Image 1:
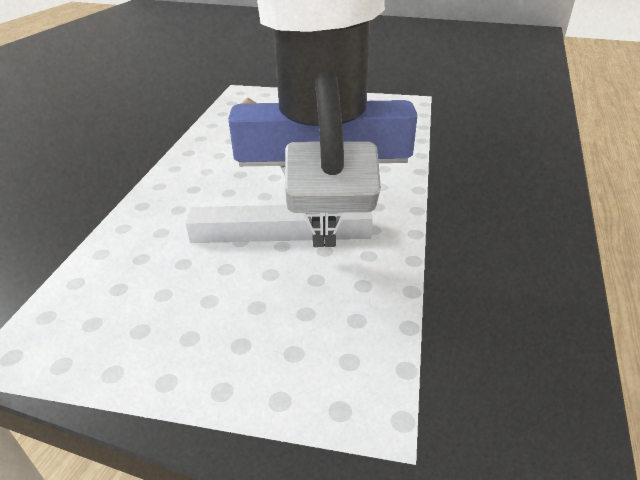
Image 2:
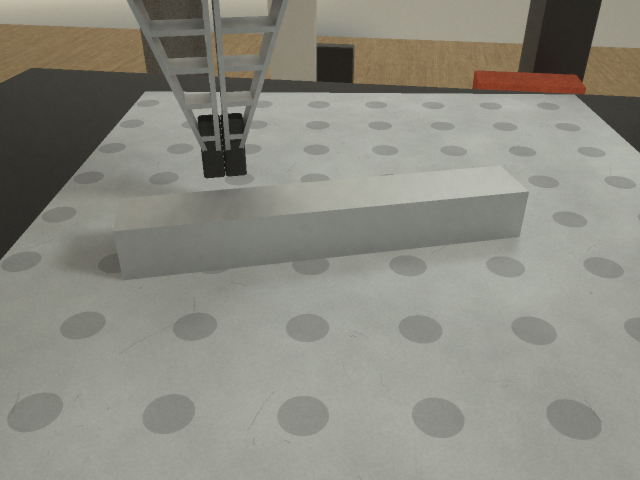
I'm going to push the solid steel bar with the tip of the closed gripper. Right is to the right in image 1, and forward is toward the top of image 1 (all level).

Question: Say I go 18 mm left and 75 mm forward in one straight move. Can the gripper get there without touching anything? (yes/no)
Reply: no
